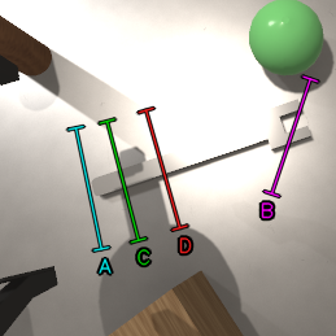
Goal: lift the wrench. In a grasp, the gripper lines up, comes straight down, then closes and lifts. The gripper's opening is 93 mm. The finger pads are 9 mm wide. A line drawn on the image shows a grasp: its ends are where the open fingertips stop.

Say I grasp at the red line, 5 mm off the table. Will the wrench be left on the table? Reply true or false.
false
